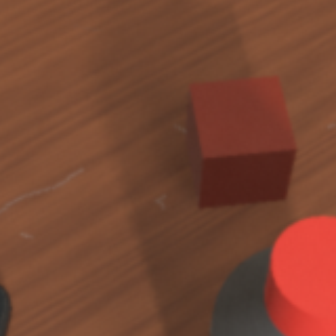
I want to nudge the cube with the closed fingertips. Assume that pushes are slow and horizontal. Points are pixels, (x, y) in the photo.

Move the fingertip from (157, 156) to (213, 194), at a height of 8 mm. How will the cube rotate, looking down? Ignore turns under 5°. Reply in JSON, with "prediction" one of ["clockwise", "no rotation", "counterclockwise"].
{"prediction": "counterclockwise"}
